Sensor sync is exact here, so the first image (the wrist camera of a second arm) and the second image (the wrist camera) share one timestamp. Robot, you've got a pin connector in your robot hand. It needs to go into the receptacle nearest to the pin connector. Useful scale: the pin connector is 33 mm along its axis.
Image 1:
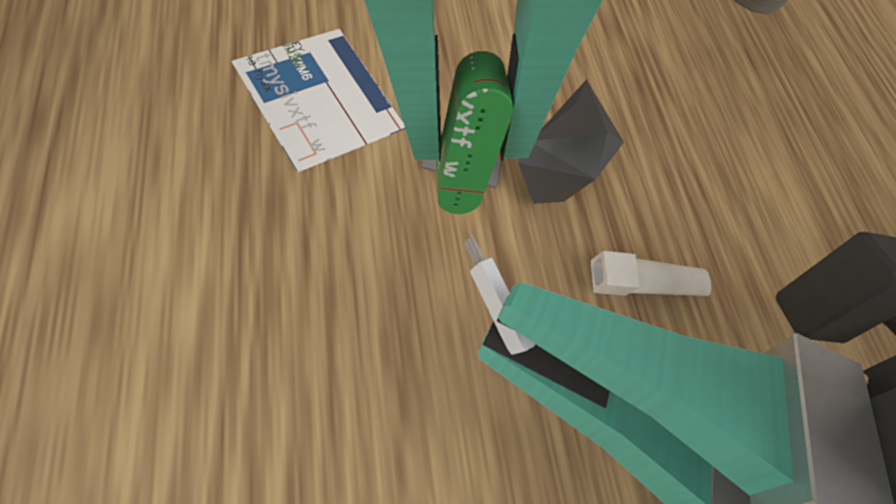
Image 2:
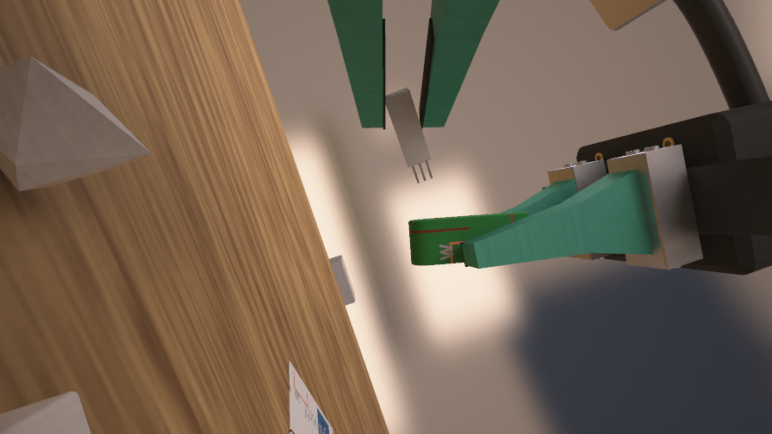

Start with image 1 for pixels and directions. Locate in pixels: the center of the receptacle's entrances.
[457, 199]
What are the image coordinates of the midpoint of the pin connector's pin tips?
[468, 239]
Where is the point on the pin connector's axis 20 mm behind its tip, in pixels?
[500, 304]
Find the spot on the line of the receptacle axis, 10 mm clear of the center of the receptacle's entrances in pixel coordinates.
[459, 226]
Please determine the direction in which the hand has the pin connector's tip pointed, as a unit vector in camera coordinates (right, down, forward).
[-0.43, -0.89, 0.18]
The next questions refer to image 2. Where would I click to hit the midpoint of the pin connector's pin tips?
[425, 180]
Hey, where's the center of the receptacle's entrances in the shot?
[426, 219]
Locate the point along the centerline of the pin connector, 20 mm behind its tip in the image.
[408, 130]
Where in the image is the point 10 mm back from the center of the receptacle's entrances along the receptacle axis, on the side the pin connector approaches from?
[425, 192]
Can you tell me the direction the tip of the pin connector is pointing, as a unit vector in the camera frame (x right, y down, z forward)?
[0.33, 0.81, 0.49]
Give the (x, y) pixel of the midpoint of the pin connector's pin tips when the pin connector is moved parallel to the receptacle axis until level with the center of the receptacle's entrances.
[427, 219]
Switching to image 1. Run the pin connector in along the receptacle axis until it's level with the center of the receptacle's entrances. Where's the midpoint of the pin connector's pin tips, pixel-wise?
[464, 200]
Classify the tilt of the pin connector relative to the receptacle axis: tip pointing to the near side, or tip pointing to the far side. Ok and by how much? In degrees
25.3° to the near side
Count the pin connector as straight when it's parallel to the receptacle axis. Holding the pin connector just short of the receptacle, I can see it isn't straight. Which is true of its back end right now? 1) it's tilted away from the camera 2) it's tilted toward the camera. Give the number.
1
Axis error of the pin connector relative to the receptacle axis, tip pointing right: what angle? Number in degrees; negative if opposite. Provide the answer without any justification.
-21.0
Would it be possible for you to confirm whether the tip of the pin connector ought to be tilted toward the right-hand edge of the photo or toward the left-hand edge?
It ought to be tilted toward the right-hand edge.
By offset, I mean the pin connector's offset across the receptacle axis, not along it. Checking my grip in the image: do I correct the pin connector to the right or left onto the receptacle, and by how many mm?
Left, 2 mm
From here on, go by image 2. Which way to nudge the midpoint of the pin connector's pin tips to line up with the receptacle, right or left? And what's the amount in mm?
0 mm
